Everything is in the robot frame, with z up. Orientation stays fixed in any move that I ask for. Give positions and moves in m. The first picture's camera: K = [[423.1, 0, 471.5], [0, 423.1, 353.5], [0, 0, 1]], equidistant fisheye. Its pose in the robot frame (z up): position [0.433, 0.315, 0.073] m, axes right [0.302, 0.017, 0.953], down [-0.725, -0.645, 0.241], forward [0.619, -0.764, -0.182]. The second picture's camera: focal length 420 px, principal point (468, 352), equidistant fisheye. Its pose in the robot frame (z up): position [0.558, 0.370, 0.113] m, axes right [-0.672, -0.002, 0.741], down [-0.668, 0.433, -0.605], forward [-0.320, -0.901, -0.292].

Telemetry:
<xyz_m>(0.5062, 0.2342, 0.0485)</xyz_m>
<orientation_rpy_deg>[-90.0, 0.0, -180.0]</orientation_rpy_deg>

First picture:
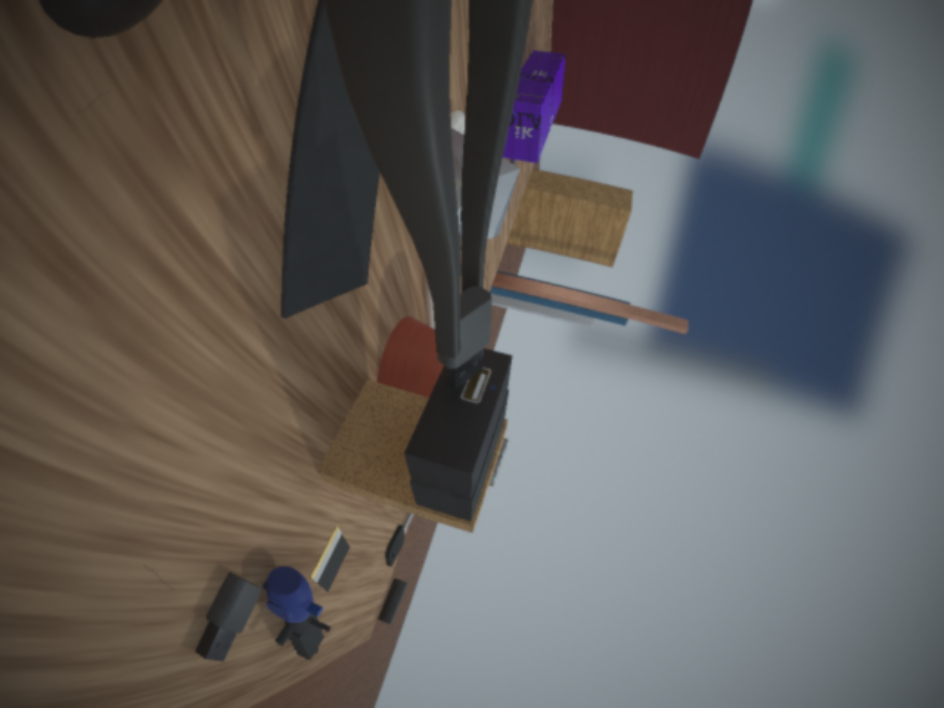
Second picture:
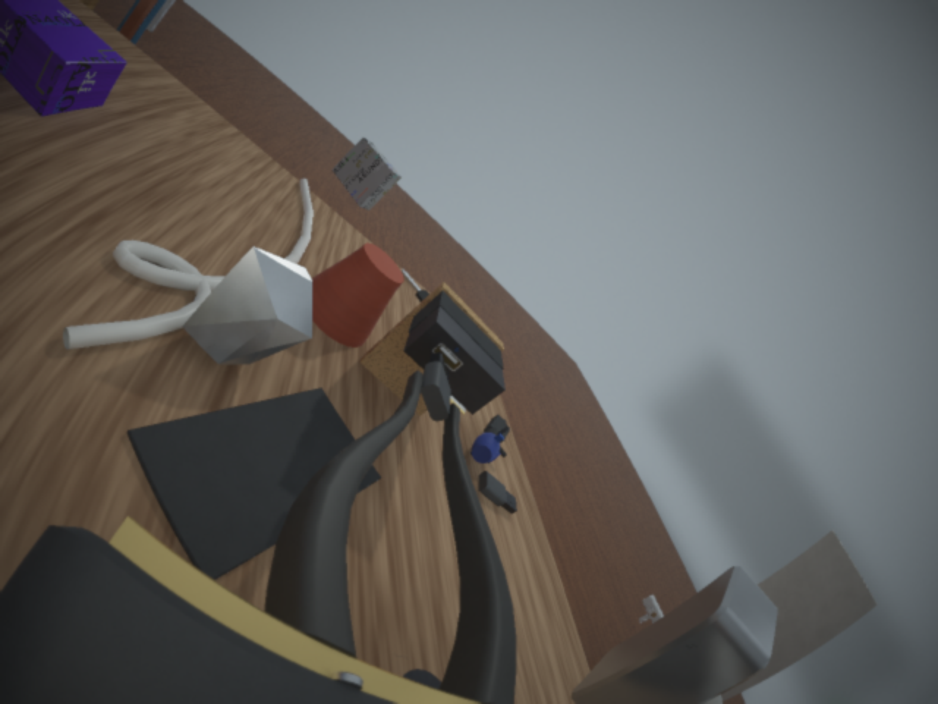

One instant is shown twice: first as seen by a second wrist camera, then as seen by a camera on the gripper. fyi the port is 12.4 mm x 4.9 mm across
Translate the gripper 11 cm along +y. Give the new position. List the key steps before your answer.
Now at (0.5062, 0.2342, 0.0485)
Move by (0.0000, 0.1100, 0.0000)
x: 0.5062 + 0.0000 = 0.5062
y: 0.2342 + 0.1100 = 0.3442
z: 0.0485 + 0.0000 = 0.0485
Final answer: (0.5062, 0.3442, 0.0485)

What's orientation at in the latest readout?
[-90.0, 0.0, -180.0]

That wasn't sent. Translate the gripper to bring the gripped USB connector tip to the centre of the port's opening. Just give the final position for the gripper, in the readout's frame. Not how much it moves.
(0.5061, 0.2320, 0.0525)
